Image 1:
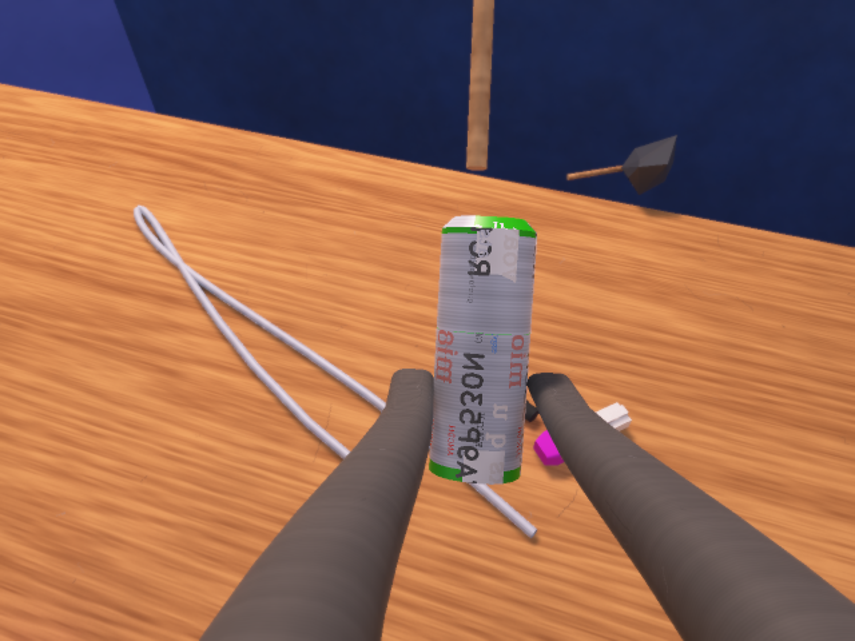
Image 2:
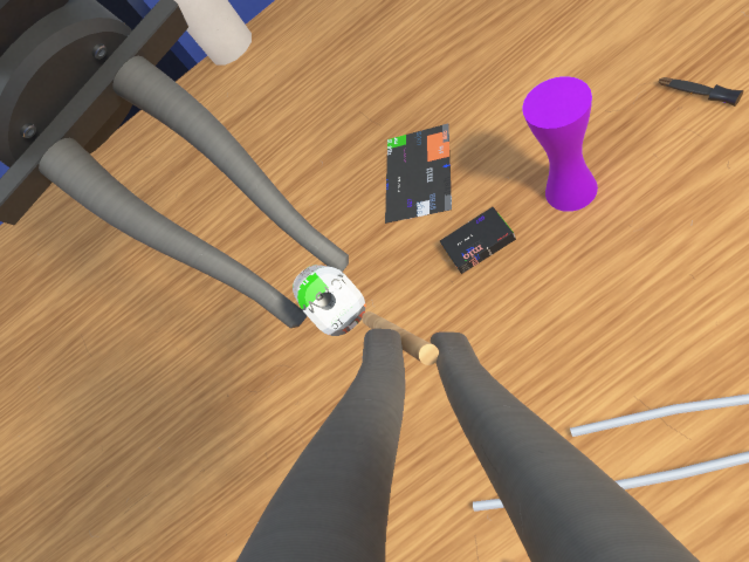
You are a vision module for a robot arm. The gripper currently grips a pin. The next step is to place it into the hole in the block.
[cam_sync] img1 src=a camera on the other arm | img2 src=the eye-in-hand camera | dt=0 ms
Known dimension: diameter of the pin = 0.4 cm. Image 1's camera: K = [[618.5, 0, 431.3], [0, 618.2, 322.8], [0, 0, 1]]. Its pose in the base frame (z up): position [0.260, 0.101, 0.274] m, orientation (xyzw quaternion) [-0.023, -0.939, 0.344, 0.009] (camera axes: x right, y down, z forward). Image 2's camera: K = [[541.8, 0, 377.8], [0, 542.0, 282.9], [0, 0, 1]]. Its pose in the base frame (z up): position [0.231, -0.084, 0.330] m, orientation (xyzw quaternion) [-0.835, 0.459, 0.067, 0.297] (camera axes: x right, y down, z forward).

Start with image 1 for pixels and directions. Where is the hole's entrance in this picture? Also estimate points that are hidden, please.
(496,220)
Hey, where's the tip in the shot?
(476,168)
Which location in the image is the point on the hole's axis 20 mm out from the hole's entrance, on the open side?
(503,106)
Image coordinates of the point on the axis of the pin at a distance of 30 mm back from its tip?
(483,13)
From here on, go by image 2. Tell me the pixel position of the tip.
(368,318)
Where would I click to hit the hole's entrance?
(326,301)
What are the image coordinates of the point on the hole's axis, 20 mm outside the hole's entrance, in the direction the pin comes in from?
(334,307)
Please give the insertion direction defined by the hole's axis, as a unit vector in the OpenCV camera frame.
[-0.19, -0.05, 0.98]
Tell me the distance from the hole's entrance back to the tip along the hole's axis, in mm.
10.9 mm
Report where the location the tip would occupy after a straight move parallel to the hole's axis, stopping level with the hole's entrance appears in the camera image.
(362,314)
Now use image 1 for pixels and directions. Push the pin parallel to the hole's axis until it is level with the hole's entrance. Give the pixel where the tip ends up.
(473,224)
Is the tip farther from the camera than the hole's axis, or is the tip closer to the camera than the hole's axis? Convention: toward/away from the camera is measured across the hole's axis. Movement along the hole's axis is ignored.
farther
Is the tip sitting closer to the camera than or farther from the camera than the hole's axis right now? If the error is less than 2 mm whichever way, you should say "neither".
farther
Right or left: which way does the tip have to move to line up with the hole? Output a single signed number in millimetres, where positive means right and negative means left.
+4.4
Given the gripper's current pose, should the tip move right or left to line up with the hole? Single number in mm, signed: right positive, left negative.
+4.4
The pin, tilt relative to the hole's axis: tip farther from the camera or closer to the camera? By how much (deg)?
closer, 2 degrees
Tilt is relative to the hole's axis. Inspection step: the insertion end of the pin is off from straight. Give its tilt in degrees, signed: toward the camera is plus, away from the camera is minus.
2°
